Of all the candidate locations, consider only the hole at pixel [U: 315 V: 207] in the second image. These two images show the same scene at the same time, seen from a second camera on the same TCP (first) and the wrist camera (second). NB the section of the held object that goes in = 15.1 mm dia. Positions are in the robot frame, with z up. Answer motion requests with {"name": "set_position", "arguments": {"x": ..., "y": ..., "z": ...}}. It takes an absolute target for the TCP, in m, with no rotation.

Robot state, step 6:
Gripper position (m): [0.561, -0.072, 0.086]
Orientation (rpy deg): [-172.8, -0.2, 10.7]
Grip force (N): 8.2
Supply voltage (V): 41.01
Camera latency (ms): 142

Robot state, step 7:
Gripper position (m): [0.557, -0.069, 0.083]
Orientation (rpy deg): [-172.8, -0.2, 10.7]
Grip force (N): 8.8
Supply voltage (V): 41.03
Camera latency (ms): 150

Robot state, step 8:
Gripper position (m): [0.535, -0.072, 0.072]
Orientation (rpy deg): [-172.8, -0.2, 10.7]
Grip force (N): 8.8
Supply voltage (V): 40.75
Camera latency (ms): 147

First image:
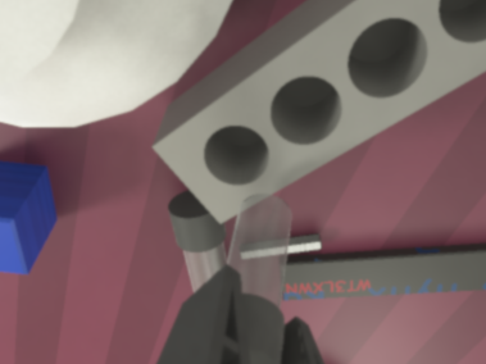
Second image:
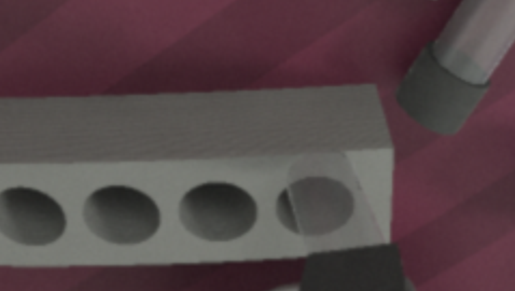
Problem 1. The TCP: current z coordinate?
0.072

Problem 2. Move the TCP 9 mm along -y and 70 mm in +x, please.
{"name": "set_position", "arguments": {"x": 0.605, "y": -0.081, "z": 0.072}}

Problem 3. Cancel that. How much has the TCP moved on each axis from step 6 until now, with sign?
[-0.026, 0.000, -0.014]
